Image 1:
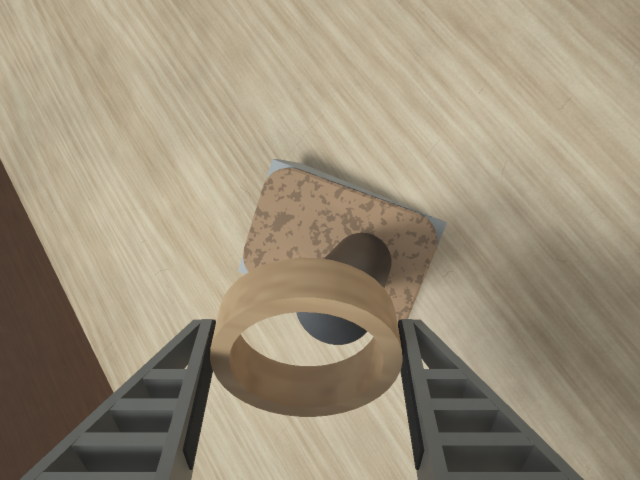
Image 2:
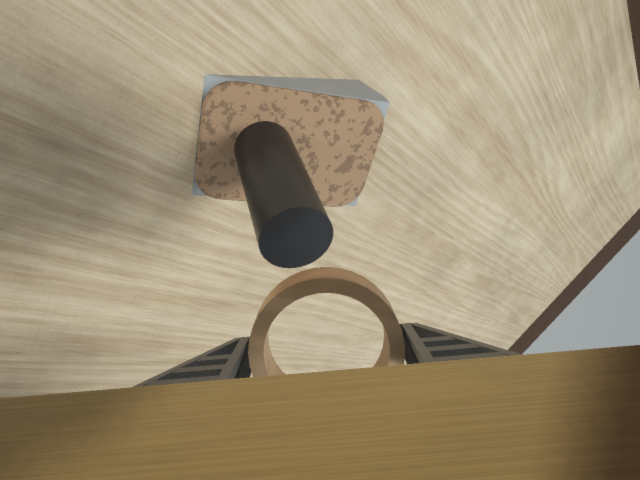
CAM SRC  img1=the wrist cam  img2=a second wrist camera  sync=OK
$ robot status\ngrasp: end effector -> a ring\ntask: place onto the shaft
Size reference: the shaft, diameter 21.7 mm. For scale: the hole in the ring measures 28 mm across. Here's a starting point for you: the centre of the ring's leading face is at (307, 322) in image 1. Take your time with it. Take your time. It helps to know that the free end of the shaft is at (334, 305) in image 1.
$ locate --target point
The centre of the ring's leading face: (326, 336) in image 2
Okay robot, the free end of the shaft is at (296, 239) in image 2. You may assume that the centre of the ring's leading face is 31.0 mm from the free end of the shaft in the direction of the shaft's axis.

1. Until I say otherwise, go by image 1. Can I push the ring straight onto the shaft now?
No. Swing the ring's back end 11° left and 29° up in the image, pivoting on its leading end. Shift the ring 6.1 mm down in the image. Then guide it straight on.
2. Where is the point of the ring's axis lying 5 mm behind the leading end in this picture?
(307, 342)
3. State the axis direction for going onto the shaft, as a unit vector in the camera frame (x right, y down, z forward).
[0.21, -0.17, 0.96]
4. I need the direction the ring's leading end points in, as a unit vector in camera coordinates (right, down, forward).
[0.00, -0.63, 0.78]
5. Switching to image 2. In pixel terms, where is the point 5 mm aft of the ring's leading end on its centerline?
(326, 344)
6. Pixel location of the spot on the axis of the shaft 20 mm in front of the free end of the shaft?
(314, 287)
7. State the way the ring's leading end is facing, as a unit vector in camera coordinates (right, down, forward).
[0.00, -0.19, 0.98]
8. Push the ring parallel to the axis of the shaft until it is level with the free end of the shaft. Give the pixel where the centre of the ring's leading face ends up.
(297, 255)
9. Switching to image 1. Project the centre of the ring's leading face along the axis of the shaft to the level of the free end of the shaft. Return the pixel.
(336, 283)
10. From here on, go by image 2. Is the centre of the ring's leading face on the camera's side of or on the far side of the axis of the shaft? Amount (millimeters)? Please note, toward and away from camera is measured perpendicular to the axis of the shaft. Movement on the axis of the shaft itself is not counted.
far side, 6.0 mm
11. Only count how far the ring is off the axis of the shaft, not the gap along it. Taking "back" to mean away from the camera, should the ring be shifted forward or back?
forward
